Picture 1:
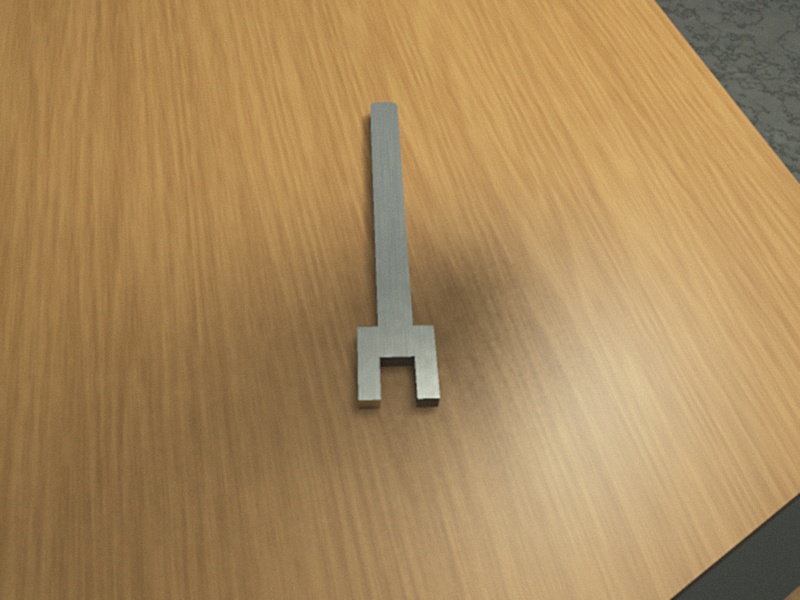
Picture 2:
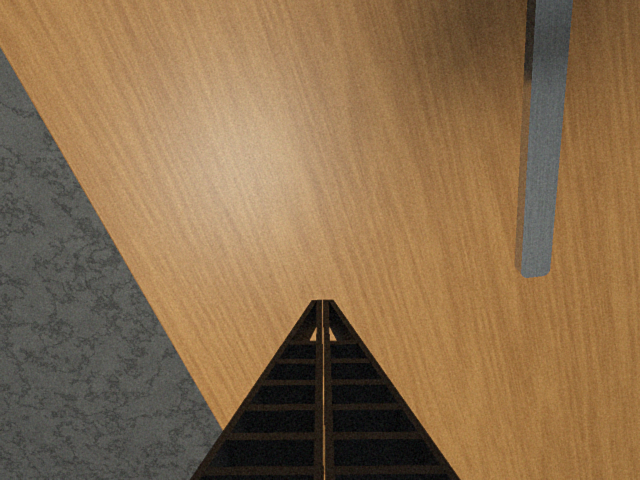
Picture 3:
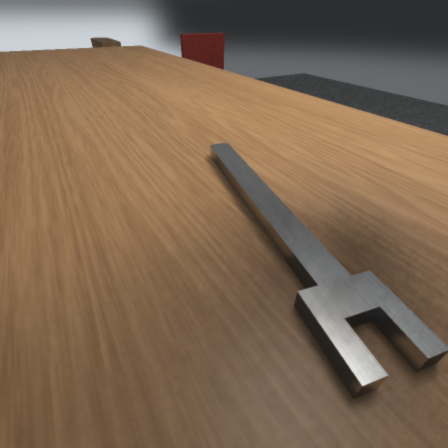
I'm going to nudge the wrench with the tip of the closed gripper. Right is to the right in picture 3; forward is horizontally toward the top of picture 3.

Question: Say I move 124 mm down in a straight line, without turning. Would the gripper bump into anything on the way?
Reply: No.
